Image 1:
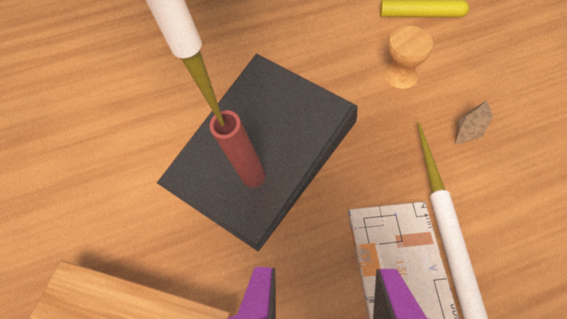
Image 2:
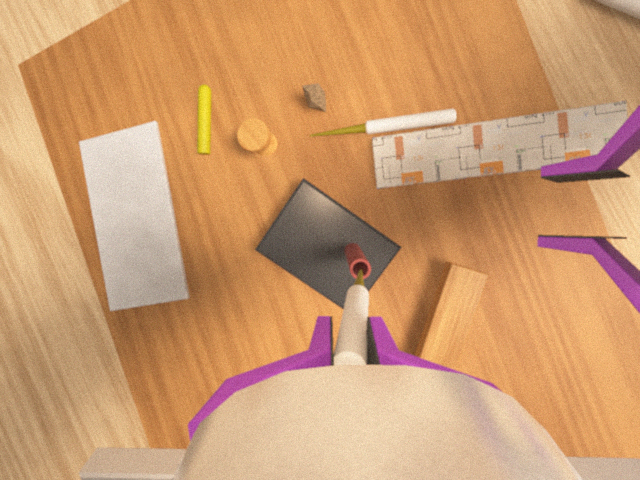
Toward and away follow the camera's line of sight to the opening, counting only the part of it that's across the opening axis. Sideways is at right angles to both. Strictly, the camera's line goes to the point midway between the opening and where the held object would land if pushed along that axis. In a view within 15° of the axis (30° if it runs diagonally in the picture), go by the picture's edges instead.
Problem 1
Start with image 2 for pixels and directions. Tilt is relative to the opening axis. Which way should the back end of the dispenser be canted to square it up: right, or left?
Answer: It should be canted right.
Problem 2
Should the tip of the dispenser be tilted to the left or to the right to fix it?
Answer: The tip should be tilted to the left.
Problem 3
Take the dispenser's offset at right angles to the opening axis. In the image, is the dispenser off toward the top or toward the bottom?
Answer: Bottom
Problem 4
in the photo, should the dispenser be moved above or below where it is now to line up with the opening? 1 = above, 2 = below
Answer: 1
